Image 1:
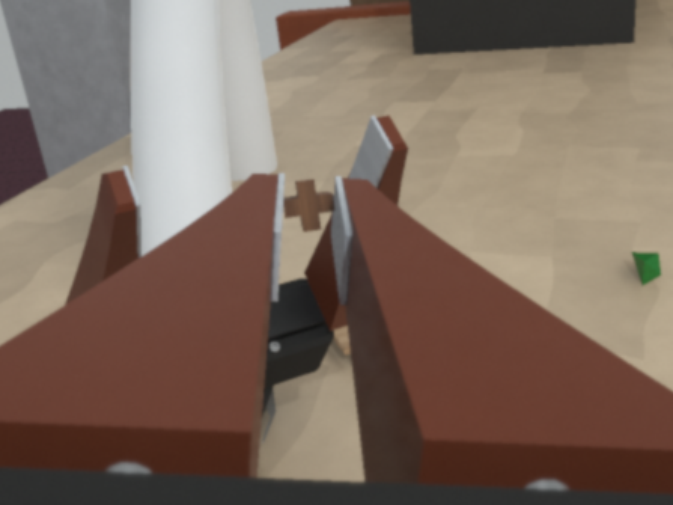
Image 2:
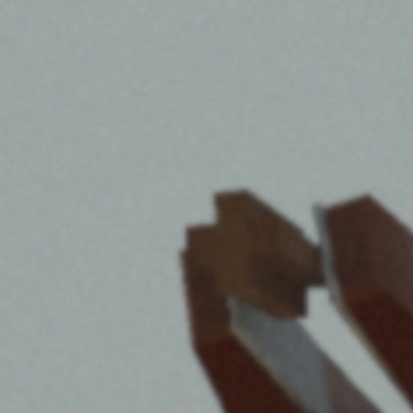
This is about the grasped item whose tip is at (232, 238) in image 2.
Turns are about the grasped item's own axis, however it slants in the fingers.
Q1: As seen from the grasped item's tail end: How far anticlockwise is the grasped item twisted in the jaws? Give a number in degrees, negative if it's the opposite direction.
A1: +11

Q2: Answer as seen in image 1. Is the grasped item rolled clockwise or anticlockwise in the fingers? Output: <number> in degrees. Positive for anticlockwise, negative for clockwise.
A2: +11

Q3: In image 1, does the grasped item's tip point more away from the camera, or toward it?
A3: Away
